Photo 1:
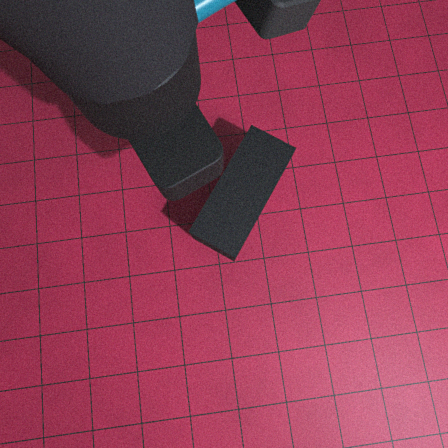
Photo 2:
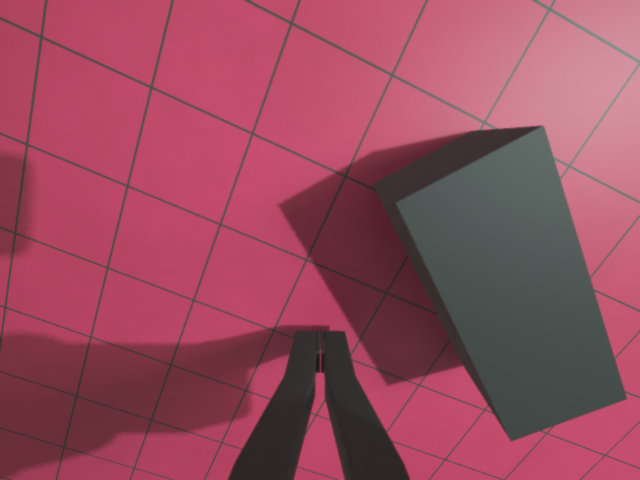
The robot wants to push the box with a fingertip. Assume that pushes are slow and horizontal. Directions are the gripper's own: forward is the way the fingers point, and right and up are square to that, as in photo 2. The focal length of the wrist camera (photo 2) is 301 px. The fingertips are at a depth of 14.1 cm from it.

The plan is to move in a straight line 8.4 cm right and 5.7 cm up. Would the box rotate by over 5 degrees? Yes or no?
Yes

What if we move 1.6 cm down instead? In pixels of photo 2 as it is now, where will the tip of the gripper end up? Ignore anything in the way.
[320, 368]
